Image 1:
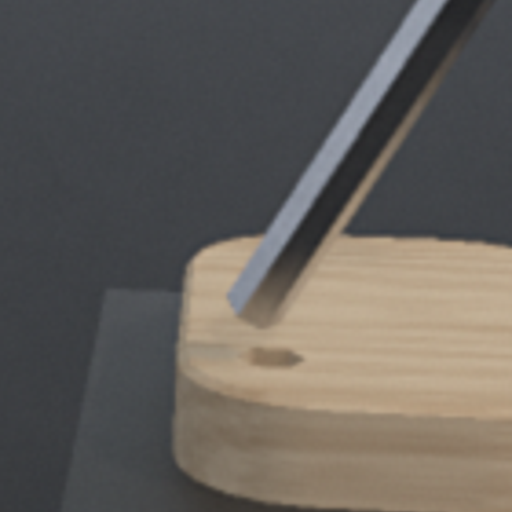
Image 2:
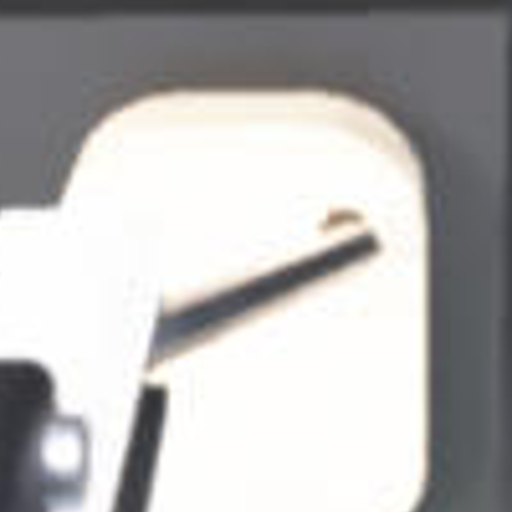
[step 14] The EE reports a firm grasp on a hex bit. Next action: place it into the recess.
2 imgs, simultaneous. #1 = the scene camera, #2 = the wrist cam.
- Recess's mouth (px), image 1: (271,357)
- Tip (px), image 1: (251,312)
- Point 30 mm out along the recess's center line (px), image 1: (285,23)
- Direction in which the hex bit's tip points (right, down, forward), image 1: [-0.40, 0.76, 0.52]
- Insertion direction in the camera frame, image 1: [0.00, 0.97, 0.25]
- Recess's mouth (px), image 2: (344,229)
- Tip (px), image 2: (362,246)
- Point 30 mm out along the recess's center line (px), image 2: (337,388)
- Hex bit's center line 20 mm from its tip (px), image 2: (261,290)
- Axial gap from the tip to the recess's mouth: 4.2 mm
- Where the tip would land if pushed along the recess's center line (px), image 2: (363,227)
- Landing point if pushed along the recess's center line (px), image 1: (249,357)
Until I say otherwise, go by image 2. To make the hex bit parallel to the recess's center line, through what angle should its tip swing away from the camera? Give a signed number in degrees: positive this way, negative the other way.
-14
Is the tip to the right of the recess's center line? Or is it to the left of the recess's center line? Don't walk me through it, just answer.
Right
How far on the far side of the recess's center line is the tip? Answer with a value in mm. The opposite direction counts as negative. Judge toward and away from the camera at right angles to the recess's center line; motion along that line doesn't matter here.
-0.4
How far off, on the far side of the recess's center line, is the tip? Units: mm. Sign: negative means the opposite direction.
-0.4
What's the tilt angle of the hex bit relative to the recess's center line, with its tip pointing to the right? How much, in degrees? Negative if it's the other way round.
27
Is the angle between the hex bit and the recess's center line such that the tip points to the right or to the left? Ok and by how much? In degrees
27° right
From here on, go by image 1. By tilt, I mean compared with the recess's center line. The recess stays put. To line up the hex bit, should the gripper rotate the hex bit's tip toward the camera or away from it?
Rotate the tip 16° toward the camera.
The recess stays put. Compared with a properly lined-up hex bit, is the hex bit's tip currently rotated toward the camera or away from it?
The tip is rotated 16° away from the camera.
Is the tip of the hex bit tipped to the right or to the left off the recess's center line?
Left
